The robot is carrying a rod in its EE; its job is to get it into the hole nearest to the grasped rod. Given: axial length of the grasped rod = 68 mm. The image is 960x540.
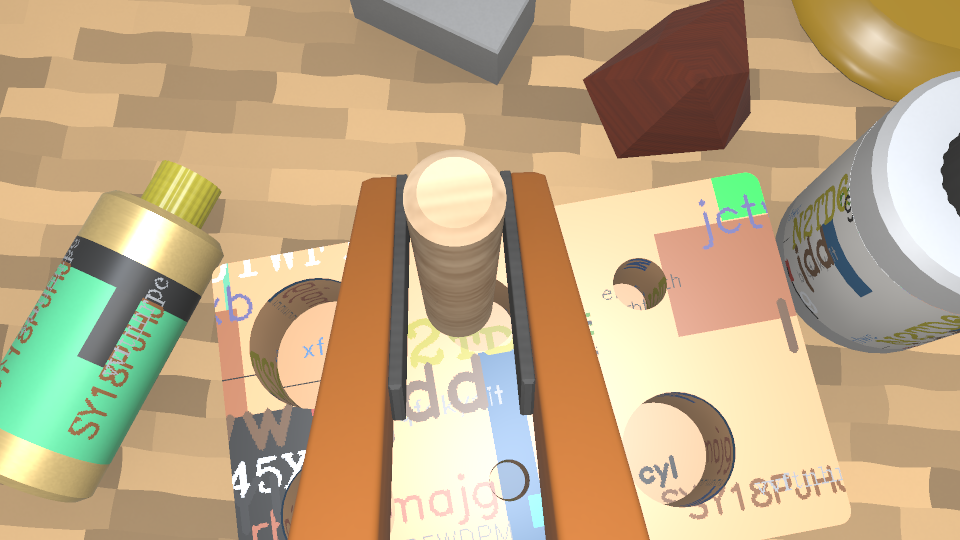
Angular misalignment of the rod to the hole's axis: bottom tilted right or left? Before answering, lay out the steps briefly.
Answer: Bottom at [458, 306]
50 mm back along its center line: [456, 233]
If it were straight, that would be at [447, 240]
The difference has a component of 8.8 px right
At about 6.31 px/mm, that's 8.8 / 6.31 = 1.4 mm
Its tail end leans asin(1.4 / 50) = 2° that way, so its bottom points left
=> Left

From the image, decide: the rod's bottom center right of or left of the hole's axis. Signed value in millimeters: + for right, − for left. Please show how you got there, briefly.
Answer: Bottom at [458, 306], hole at [478, 312]
Gap along the axis ≈ 4.6 mm
Pushed straight in, it lands at [459, 310]
Its miss has a component of 19.1 px left
Scale that way ≈ 4.51 px/mm
Offset = 19.1 / 4.51 = 4.2 mm
=> -4.2

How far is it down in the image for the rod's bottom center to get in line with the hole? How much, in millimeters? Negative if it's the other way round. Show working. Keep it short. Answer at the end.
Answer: Bottom at [458, 306], hole at [478, 312]
Gap along the axis ≈ 4.6 mm
Pushed straight in, it lands at [459, 310]
Its miss has a component of 2.5 px up in the image
Scale that way ≈ 4.42 px/mm
Offset = 2.5 / 4.42 = 0.6 mm
=> 0.6

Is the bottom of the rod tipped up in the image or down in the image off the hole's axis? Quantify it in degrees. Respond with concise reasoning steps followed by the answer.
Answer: Bottom at [458, 306]
50 mm back along its center line: [456, 233]
If it were straight, that would be at [447, 240]
The difference has a component of 7.5 px up in the image
At about 6.05 px/mm, that's 7.5 / 6.05 = 1.2 mm
Its tail end leans asin(1.2 / 50) = 1° that way, so its bottom points down in the image
=> Down, 1°
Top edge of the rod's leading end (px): [459, 282]
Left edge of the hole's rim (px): [440, 312]
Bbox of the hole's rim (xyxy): [440, 275, 517, 351]
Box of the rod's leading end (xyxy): [434, 282, 483, 329]
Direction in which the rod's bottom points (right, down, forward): [-0.02, 0.27, 0.96]
